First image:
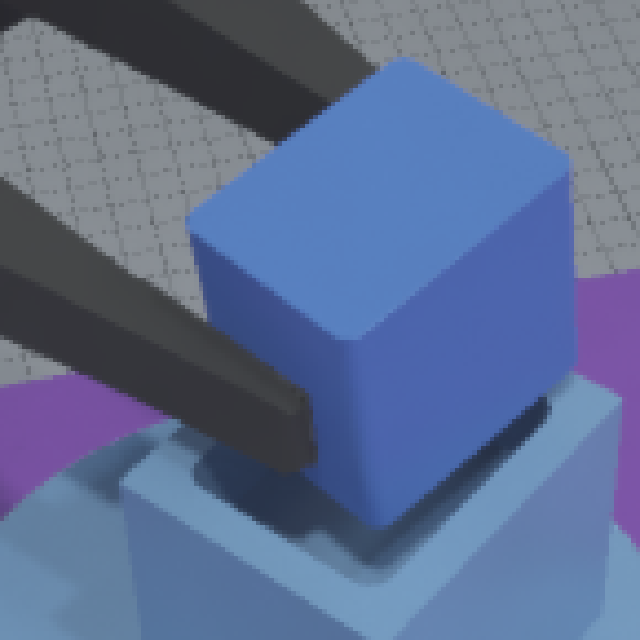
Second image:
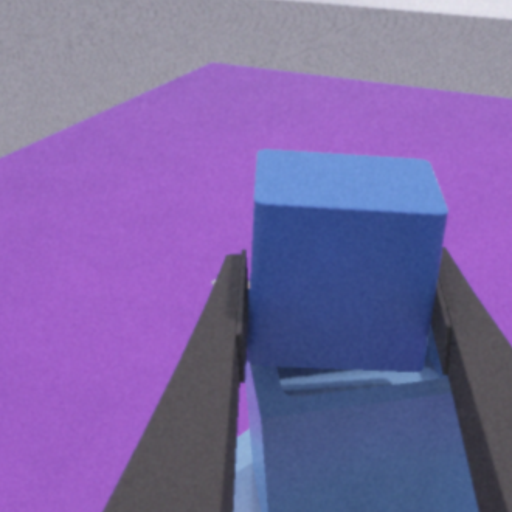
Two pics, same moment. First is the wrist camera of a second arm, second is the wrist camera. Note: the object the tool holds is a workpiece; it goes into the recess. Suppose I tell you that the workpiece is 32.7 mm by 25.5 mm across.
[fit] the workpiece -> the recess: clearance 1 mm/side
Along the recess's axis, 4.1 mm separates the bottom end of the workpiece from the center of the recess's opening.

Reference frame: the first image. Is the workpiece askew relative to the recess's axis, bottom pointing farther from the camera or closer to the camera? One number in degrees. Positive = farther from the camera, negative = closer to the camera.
4
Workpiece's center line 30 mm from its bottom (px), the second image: [347, 189]
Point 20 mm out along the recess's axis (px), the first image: [369, 314]
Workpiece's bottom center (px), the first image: [402, 385]
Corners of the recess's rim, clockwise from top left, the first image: [180, 475], [370, 302], [562, 404], [374, 595]
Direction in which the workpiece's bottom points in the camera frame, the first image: [0.16, 0.64, 0.75]
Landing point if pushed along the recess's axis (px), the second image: [333, 350]
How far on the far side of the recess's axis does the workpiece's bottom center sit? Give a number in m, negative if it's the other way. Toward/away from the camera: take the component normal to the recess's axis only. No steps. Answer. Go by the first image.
0.0046
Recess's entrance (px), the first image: [372, 439]
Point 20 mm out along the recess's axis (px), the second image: [360, 256]
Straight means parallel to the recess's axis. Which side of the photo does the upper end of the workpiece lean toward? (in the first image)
The left.
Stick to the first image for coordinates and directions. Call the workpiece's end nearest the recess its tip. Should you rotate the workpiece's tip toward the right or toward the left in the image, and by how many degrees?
Toward the left, 5°
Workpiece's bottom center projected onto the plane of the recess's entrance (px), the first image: [403, 409]
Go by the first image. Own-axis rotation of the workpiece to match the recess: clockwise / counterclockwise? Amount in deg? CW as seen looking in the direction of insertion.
Counterclockwise, 8°
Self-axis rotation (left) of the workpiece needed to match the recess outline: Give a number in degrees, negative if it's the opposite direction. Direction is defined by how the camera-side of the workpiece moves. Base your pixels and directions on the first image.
-8
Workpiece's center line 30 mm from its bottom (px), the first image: [378, 203]
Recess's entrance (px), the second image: [361, 347]
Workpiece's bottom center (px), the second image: [332, 332]
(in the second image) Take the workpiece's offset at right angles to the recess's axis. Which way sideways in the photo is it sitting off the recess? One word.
left
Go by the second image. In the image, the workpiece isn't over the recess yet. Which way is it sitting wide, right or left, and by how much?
Left, 5.7 mm
